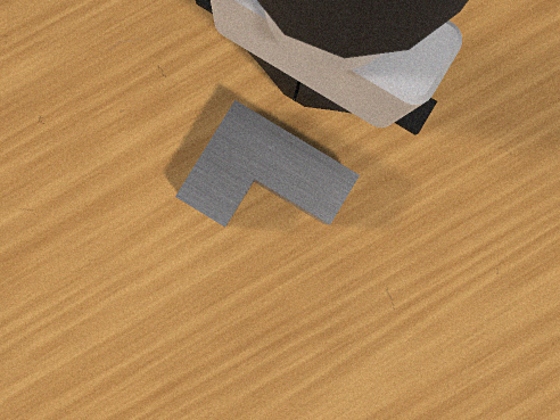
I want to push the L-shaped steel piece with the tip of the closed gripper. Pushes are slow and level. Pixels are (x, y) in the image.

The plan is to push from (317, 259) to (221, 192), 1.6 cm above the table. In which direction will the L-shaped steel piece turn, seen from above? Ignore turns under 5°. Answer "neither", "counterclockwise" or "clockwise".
clockwise
